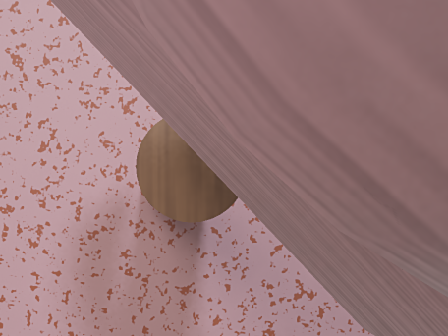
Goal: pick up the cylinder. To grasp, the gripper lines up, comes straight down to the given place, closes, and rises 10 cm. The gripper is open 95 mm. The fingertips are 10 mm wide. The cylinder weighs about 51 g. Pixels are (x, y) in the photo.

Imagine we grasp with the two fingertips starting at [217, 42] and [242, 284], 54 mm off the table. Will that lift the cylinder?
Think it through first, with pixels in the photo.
Way in: clear.
The fingers overlap it by 42 mm from their tips.
They only catch its edge, so the first finger pushes it aside.
Answer: No
